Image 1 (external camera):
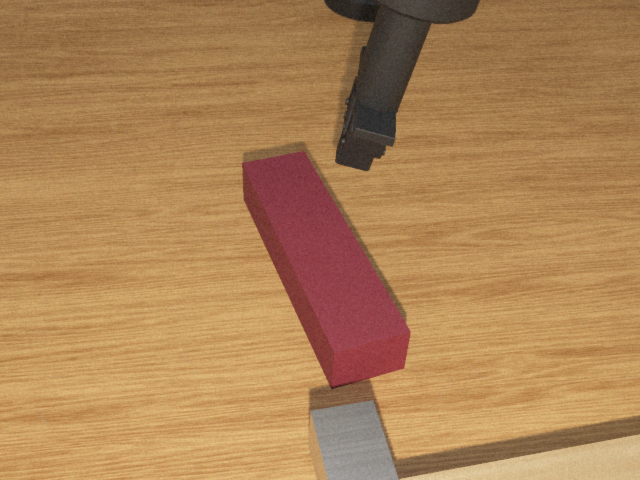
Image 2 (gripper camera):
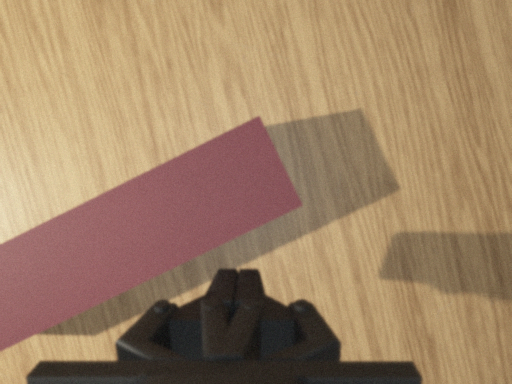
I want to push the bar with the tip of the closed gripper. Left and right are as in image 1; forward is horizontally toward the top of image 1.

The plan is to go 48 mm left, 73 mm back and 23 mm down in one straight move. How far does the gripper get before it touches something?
About 55 mm
